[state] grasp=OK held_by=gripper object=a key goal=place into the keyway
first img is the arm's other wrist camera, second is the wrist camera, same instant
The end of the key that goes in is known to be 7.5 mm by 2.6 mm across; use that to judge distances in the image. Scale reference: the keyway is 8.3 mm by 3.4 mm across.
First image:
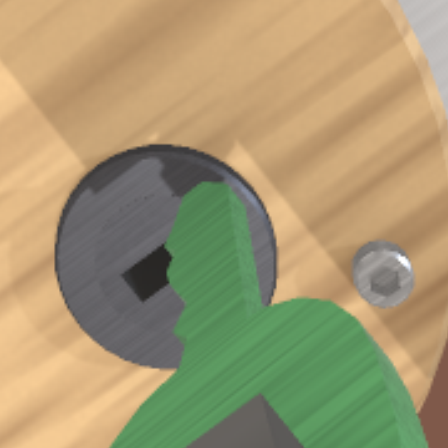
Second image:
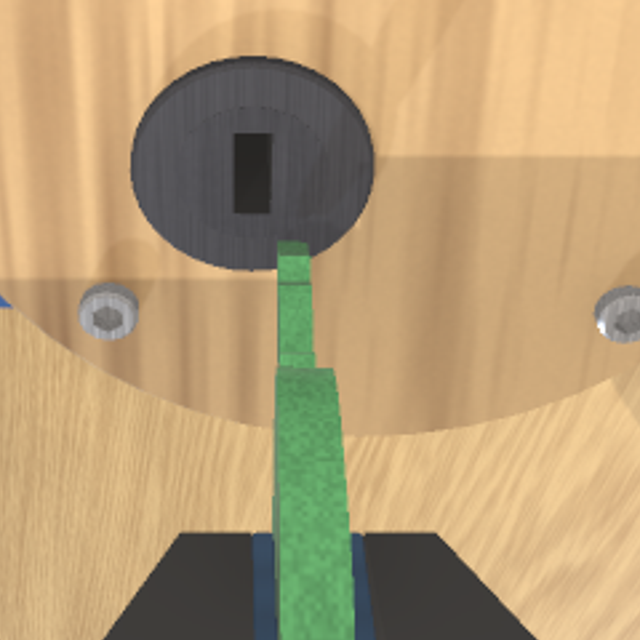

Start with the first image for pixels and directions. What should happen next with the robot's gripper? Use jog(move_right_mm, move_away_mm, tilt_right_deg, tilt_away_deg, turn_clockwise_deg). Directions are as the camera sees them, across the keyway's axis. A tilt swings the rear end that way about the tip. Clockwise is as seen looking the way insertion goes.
jog(-3.4, 7.3, -3, 1, 0)
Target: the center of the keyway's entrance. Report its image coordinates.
(165, 263)
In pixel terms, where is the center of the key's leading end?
(201, 199)
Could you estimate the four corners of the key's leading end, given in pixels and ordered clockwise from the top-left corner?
(183, 196), (202, 181), (219, 203), (200, 217)
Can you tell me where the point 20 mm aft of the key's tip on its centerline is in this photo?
(218, 369)
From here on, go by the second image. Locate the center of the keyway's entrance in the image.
(252, 174)
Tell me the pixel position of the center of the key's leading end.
(292, 251)
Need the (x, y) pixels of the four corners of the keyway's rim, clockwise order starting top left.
(233, 132), (272, 133), (271, 213), (232, 213)
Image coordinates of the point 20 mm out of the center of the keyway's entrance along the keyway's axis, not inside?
(255, 331)
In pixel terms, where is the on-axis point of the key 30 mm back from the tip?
(303, 566)
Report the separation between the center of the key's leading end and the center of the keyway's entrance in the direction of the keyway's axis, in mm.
1 mm
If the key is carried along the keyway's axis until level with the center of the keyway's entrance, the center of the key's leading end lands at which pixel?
(291, 242)
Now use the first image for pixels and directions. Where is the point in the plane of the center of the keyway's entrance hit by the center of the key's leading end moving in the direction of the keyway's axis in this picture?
(201, 190)
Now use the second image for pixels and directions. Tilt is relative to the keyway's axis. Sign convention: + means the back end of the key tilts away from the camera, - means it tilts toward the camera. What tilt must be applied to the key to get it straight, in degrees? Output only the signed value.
-3
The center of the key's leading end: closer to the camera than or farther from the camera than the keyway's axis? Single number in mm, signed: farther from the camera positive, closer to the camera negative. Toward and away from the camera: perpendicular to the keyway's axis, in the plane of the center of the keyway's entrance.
7
